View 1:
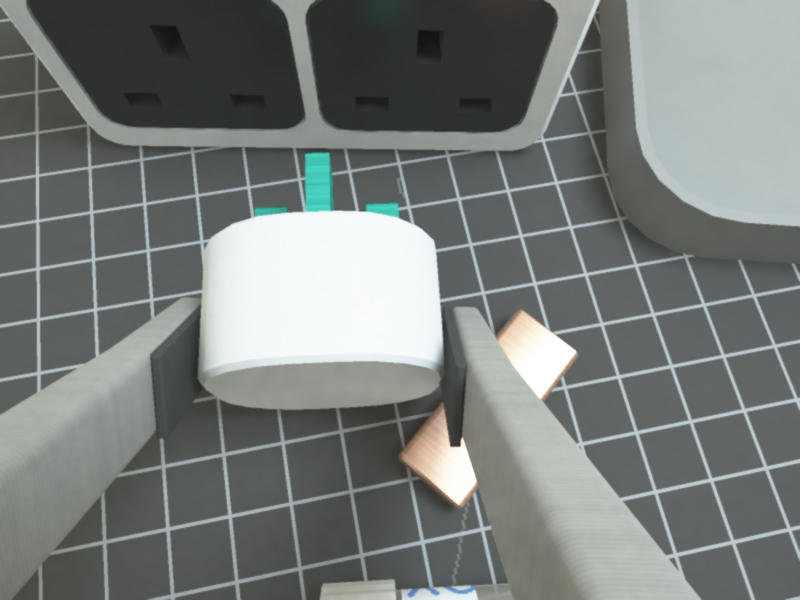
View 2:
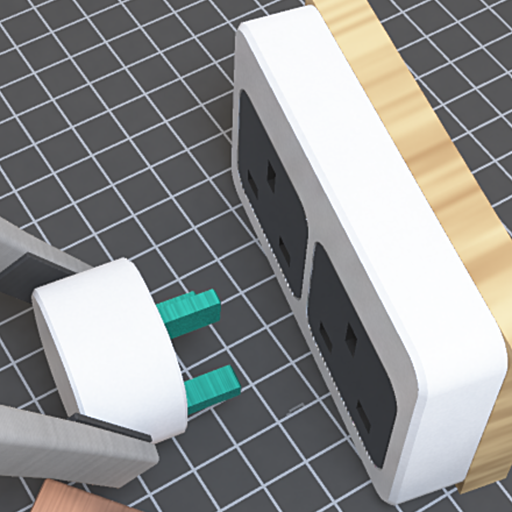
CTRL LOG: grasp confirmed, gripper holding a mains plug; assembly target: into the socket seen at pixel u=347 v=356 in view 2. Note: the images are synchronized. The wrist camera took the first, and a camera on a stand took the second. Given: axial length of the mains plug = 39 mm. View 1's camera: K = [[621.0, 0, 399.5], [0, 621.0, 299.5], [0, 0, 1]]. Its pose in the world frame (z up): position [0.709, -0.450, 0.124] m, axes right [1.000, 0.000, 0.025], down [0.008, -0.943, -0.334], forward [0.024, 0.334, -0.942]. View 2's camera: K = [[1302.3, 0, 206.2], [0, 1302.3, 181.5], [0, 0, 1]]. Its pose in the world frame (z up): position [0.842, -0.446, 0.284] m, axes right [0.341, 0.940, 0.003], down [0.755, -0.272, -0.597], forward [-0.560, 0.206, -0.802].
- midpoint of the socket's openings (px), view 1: [426, 74]
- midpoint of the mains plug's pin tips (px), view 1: [323, 184]
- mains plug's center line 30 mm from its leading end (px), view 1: [326, 339]
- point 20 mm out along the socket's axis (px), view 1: [428, 162]
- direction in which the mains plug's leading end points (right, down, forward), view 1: [-0.05, -0.94, 0.32]
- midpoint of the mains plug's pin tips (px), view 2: [218, 320]
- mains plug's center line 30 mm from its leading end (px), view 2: [97, 366]
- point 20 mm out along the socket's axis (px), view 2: [266, 383]
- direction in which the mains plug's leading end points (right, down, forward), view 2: [0.92, -0.32, 0.23]
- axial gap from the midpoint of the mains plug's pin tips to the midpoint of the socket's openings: 24 mm
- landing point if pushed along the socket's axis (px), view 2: [313, 290]
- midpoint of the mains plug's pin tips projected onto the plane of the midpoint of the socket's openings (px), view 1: [328, 78]

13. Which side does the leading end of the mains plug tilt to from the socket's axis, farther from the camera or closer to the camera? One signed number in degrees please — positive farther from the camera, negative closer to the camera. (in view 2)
1

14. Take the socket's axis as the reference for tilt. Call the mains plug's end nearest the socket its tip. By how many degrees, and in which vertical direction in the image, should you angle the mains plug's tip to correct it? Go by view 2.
3° down

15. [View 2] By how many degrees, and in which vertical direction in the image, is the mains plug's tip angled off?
3° up

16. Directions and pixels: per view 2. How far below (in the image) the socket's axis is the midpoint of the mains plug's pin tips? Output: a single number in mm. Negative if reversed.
-17

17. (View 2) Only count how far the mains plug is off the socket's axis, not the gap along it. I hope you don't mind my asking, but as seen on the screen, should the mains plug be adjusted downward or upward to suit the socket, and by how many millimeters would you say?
Downward, 17 mm

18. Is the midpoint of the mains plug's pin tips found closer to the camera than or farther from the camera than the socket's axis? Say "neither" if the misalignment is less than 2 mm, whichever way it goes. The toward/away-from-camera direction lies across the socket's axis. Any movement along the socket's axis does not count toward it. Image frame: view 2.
farther

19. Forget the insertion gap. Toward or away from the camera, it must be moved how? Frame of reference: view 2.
Toward the camera

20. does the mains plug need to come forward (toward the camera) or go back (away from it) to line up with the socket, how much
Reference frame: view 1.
forward, 2 mm

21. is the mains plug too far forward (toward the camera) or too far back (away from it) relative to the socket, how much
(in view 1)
too far back, 2 mm

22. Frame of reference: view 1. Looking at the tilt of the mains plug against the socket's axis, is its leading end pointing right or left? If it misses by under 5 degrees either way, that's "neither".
neither
